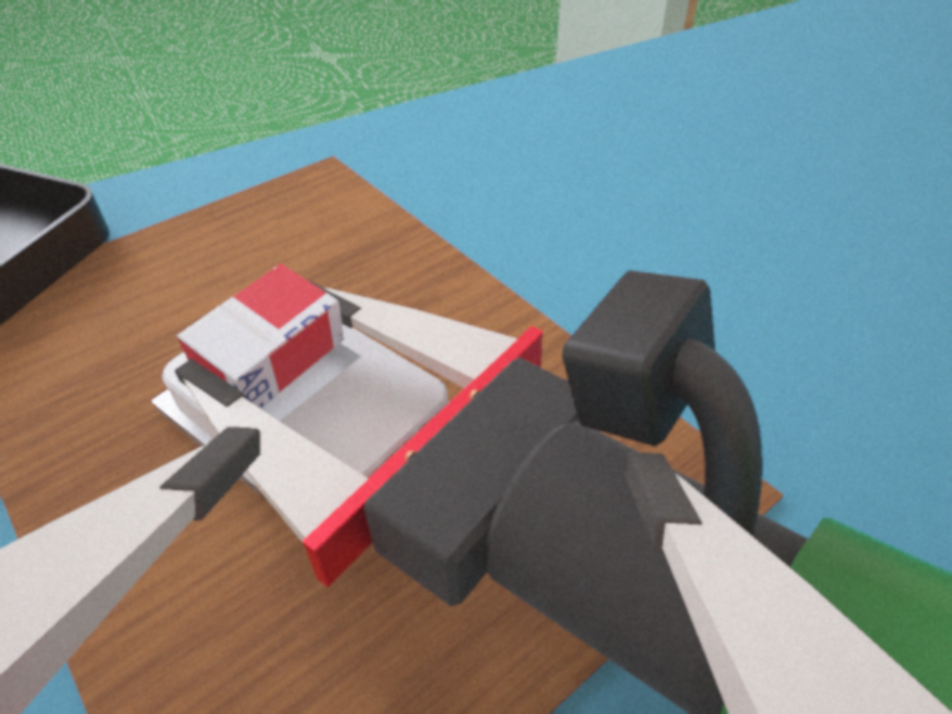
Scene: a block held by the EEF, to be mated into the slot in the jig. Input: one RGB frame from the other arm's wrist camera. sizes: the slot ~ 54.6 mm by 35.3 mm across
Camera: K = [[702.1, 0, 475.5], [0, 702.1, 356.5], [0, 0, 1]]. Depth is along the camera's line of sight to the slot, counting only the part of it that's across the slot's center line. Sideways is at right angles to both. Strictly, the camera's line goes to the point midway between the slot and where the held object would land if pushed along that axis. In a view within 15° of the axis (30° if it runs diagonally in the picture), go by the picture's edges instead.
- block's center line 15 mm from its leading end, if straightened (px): (263, 331)
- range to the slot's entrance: 32.1 cm
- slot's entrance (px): (289, 373)
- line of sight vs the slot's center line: 45°

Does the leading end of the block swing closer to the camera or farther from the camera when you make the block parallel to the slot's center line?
closer

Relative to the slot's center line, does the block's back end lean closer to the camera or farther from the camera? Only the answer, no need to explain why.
closer
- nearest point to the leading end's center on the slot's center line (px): (283, 354)
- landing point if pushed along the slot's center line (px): (276, 376)

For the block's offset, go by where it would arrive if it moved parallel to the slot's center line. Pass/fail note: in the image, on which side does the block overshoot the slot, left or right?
Left

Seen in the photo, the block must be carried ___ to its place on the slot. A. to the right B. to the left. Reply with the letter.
A

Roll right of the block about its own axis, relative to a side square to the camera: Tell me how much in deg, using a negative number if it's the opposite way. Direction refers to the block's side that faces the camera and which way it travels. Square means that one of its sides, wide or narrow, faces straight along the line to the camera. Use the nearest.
30
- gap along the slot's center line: 12 mm
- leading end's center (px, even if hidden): (270, 357)
